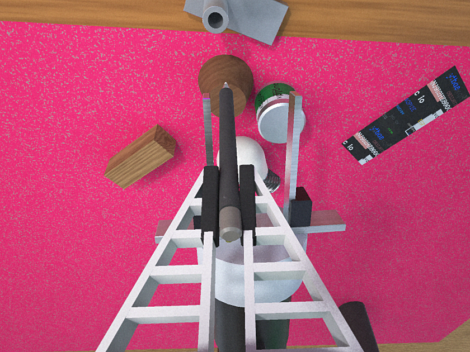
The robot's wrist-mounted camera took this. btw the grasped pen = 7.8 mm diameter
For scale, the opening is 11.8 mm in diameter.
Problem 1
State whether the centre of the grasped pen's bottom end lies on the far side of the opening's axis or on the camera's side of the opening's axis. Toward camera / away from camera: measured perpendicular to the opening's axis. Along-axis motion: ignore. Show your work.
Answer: Leading end at (225, 82), opening at (215, 20)
Gap along the axis ≈ 85.0 mm
Pushed straight in, it lands at (223, 31)
Its miss has a component of 11.0 px away from the camera
Scale that way ≈ 1.36 px/mm
Offset = 11.0 / 1.36 = 8.1 mm
Answer: far side

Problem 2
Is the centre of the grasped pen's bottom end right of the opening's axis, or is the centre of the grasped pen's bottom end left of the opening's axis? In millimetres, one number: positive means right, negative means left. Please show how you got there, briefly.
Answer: Leading end at (225, 82), opening at (215, 20)
Gap along the axis ≈ 85.0 mm
Pushed straight in, it lands at (223, 31)
Its miss has a component of 8.1 px right
Scale that way ≈ 1.3 px/mm
Offset = 8.1 / 1.3 = 6.2 mm
Answer: 6.2

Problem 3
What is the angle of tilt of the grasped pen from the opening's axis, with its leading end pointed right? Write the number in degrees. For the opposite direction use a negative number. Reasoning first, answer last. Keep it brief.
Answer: Leading end at (225, 82)
50 mm back along its center line: (227, 130)
If it were straight, that would be at (227, 130)
The difference has a component of 0.2 px left
At about 2.06 px/mm, that's 0.2 / 2.06 = 0.1 mm
Its tail end leans asin(0.1 / 50) = 0° that way
Answer: 0
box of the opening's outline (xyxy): [207, 12, 223, 28]
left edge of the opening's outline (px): (207, 20)
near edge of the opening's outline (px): (215, 12)
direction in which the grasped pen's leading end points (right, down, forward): [-0.07, -0.69, 0.72]
